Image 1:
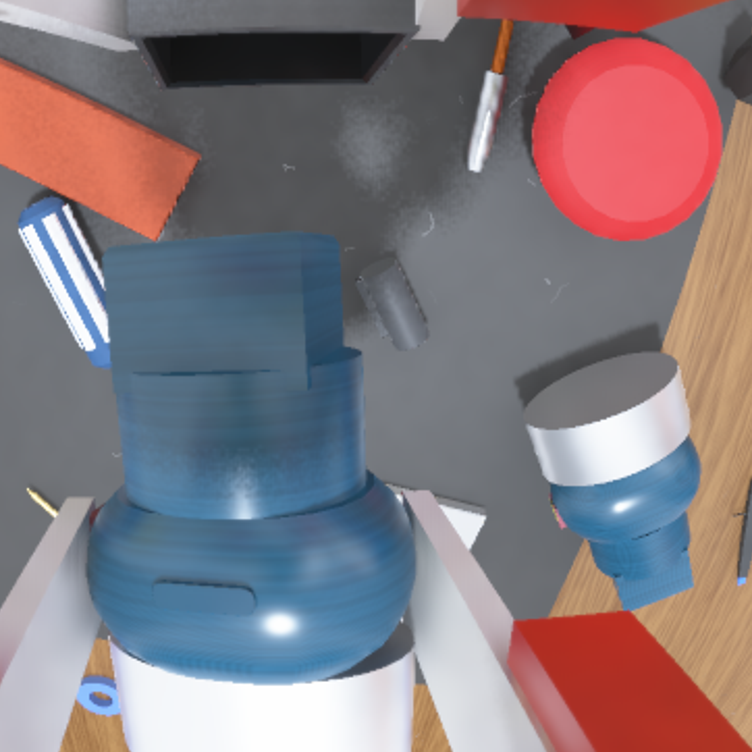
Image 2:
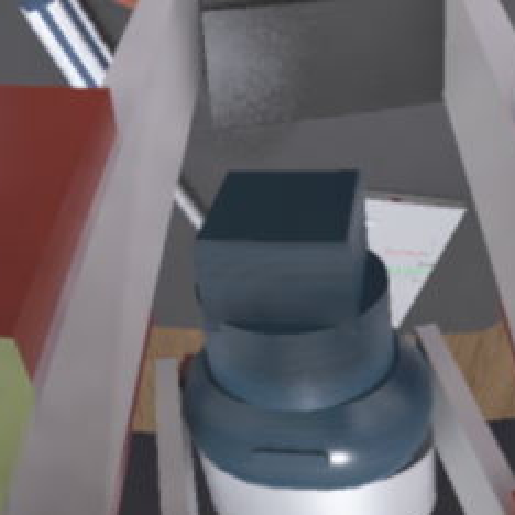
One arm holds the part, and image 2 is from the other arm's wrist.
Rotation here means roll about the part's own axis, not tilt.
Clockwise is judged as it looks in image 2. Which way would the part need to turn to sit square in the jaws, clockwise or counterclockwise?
counterclockwise
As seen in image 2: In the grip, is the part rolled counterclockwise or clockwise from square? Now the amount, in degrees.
clockwise, 17°
